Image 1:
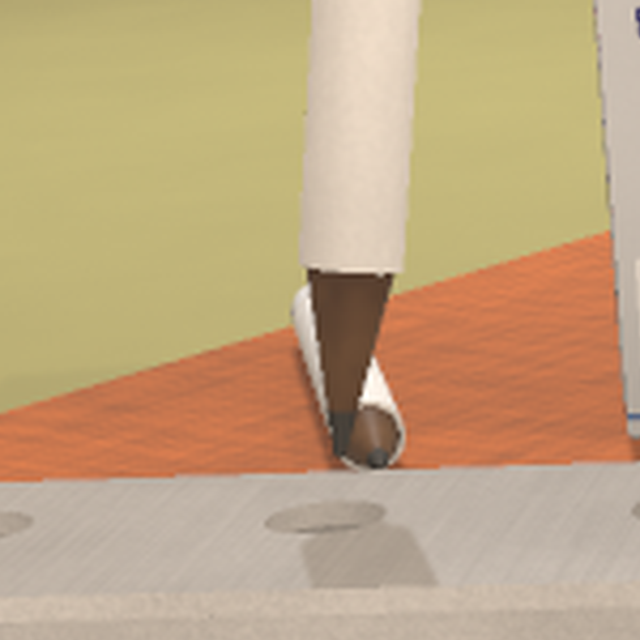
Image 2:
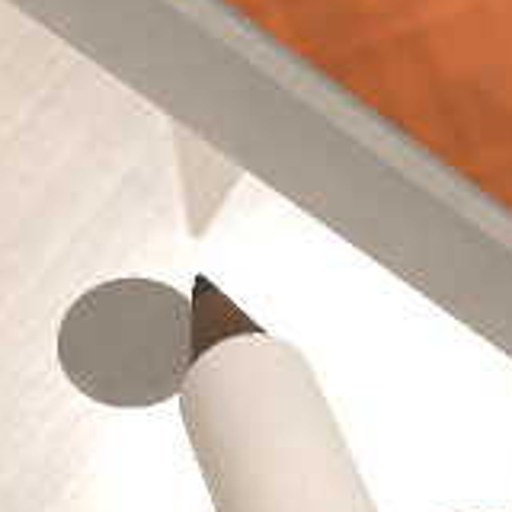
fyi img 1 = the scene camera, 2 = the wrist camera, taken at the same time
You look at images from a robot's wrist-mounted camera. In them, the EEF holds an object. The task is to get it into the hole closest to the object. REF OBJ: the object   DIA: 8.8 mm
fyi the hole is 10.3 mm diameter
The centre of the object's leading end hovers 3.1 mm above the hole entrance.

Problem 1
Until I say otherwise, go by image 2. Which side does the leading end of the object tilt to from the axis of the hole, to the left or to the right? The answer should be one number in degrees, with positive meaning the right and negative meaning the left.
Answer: -10
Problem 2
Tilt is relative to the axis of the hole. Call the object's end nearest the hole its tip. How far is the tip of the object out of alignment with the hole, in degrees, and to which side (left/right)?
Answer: 10 degrees, left
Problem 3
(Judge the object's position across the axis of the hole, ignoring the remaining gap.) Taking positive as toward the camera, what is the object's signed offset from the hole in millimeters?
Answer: +6.5 mm
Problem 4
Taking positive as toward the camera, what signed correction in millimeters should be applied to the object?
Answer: -6.5 mm
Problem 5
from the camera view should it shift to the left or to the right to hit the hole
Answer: to the left
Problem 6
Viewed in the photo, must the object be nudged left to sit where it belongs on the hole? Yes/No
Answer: Yes
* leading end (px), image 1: (339, 456)
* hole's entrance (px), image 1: (325, 517)
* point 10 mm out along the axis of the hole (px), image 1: (312, 399)
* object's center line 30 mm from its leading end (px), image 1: (360, 96)
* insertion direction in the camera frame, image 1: [0.08, 0.93, 0.36]
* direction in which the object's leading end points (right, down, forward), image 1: [-0.08, 0.96, 0.27]
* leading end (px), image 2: (199, 280)
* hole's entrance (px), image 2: (132, 343)
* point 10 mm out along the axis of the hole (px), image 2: (130, 418)
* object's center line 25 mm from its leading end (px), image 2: (278, 469)
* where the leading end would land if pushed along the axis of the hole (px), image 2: (199, 258)
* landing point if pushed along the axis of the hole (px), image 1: (343, 492)
